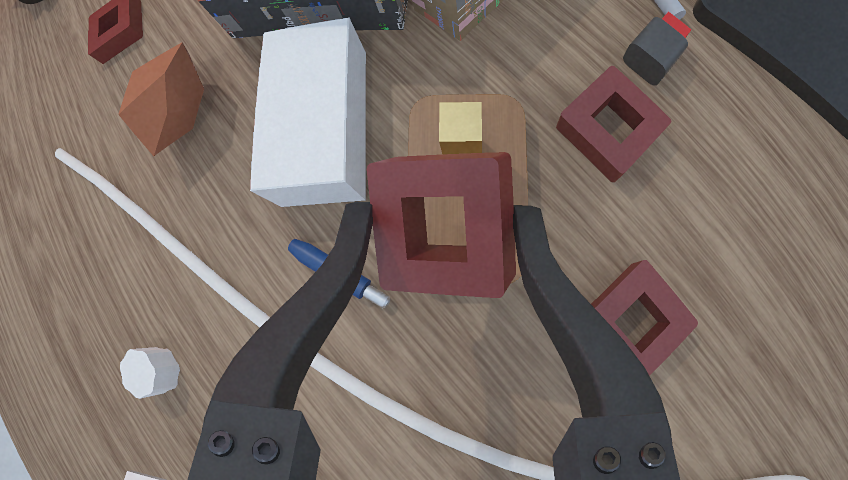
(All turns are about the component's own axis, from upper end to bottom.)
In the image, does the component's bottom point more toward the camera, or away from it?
away
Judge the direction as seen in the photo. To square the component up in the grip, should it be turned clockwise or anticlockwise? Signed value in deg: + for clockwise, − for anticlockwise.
6
